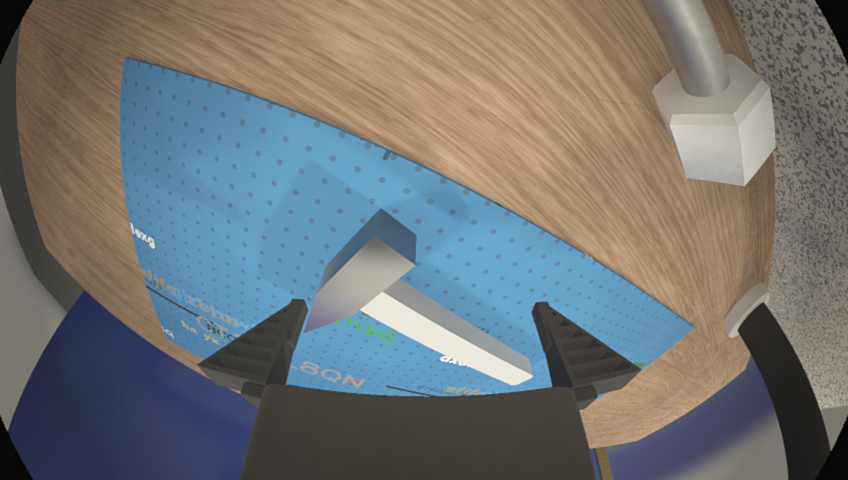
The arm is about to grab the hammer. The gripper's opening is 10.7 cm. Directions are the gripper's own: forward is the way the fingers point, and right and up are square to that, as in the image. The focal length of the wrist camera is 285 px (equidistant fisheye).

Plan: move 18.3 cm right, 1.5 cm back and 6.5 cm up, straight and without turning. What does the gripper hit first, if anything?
Nothing
